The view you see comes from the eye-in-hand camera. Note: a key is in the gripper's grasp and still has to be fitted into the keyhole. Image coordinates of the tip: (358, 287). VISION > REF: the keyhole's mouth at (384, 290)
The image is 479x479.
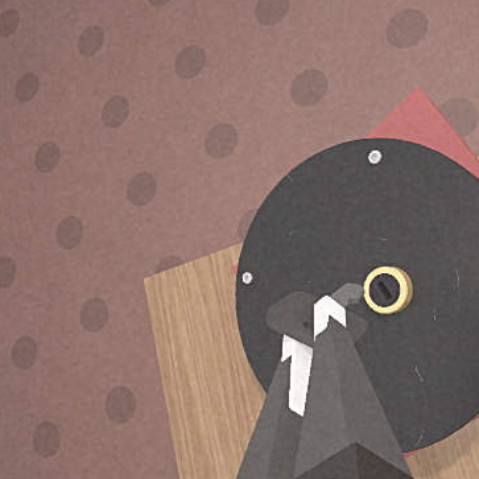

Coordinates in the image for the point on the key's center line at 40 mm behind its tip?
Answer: (313, 326)
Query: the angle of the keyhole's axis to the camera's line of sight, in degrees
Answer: 23 degrees
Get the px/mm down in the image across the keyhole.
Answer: 2.6
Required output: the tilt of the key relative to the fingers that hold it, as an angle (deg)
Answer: 29 degrees
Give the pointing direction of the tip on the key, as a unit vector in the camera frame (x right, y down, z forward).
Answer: [0.39, -0.29, 0.87]
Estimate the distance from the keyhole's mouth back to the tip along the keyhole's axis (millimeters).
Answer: 28.7 mm
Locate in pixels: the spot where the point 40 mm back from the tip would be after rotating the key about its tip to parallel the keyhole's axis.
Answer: (290, 288)
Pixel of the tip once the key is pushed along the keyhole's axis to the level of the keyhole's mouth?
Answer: (391, 287)
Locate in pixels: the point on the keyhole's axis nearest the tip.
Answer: (349, 291)
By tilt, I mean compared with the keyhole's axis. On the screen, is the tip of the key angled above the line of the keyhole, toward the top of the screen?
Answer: Yes
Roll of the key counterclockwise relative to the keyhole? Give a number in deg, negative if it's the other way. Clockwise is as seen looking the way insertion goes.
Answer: 29
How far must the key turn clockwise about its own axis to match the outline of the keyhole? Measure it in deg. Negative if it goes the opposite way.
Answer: 29
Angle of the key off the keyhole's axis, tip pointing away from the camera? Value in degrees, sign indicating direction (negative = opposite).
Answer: 9
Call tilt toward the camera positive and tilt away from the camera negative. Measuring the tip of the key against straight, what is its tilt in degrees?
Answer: -9°
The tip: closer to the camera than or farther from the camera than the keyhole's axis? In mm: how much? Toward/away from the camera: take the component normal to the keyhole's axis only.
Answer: closer, 3.1 mm
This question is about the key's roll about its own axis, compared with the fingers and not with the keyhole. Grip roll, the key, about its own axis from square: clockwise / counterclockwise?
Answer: counterclockwise
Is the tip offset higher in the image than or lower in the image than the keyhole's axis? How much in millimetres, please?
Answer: higher, 1.1 mm
